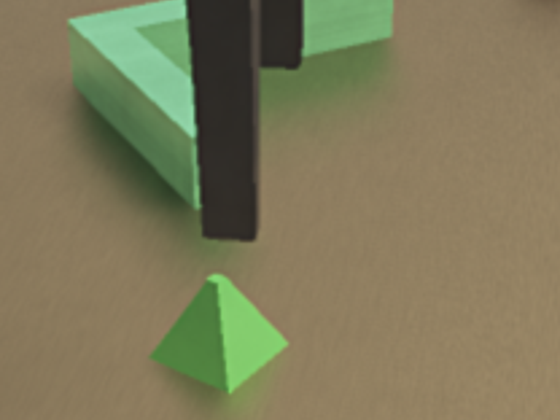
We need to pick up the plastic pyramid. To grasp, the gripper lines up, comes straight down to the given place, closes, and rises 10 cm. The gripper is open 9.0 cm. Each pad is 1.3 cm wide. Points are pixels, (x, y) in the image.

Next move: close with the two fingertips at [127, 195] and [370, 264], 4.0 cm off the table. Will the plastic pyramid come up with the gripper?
No.
